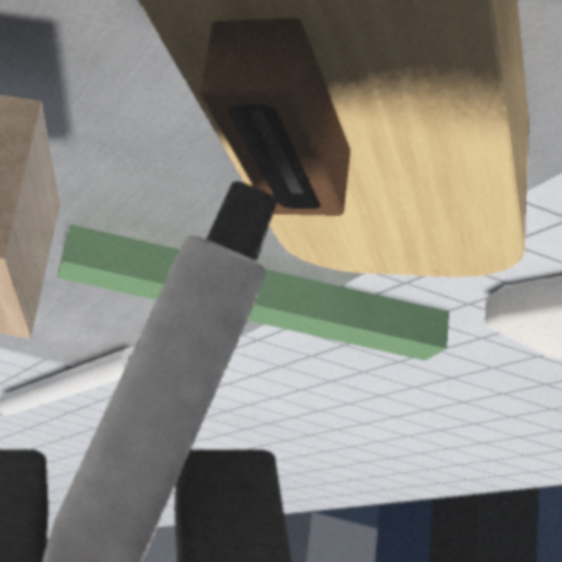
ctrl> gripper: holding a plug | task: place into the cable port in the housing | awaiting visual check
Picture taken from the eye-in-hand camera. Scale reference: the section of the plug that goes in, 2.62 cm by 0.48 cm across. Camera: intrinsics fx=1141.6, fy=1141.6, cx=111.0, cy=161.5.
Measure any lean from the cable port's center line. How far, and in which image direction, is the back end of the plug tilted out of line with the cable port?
15° to the left
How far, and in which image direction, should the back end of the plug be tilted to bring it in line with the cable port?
15° to the right
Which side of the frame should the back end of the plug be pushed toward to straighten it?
Right
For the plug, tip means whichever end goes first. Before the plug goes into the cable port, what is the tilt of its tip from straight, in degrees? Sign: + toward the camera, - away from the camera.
+6°
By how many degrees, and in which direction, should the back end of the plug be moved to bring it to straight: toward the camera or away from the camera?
6°, toward the camera
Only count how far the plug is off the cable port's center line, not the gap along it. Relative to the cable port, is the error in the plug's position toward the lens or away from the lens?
Toward the lens
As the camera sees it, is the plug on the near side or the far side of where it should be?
the near side
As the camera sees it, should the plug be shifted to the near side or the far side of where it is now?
the far side
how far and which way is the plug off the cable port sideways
2.4 mm left
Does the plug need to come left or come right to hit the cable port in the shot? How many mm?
Right, 2.4 mm
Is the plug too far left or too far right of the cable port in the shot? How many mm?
Left, 2.4 mm
